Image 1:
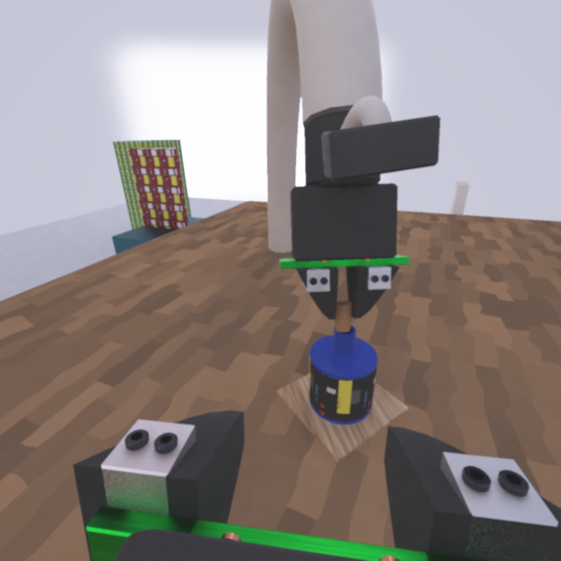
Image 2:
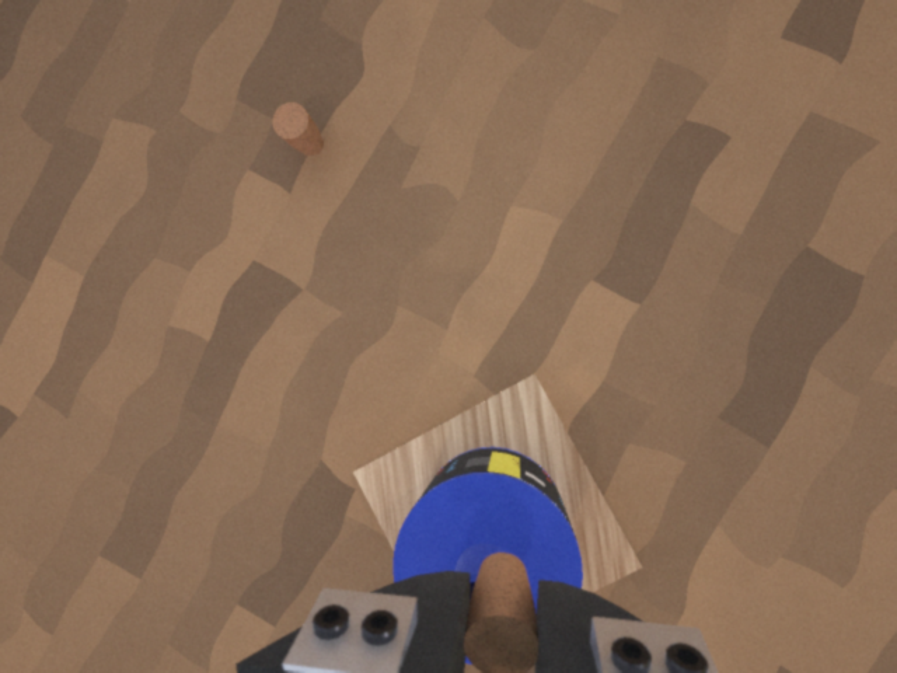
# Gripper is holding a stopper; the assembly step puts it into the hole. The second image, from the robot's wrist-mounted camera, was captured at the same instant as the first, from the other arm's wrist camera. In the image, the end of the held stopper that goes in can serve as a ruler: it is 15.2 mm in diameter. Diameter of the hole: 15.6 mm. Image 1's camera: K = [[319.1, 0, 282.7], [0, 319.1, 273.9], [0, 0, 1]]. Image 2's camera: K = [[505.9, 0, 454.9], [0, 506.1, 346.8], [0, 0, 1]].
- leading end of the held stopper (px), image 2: (502, 572)
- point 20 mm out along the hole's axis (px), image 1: (346, 310)
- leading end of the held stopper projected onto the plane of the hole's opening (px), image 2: (503, 558)
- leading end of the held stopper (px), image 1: (342, 329)
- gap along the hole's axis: 9.6 mm
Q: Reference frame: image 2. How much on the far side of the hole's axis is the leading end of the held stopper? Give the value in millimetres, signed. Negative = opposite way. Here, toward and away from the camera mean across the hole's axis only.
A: -14.9
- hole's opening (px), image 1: (345, 329)
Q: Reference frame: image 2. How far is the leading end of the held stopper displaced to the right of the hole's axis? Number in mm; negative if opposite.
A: 5.0
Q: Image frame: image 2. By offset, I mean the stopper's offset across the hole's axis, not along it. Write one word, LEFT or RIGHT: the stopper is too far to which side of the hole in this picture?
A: RIGHT
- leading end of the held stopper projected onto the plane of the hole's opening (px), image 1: (342, 339)
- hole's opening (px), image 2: (480, 609)
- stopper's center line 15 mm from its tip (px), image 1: (342, 312)
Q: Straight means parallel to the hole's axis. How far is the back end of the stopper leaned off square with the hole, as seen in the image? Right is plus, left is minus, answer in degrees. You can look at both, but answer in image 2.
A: 2°
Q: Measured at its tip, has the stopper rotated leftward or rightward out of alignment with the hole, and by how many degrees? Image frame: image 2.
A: Leftward, 2°
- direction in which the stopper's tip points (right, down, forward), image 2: [0.11, -0.25, 0.96]
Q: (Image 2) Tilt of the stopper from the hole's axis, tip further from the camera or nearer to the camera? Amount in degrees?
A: nearer, 16°
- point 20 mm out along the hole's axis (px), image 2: (475, 650)
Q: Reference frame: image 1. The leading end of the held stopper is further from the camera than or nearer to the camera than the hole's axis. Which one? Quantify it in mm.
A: nearer, 15.6 mm
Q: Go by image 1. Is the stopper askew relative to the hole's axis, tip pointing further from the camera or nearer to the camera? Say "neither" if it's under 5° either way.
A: nearer
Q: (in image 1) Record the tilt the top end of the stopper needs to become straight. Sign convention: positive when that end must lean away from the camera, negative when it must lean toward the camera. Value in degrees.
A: -16°
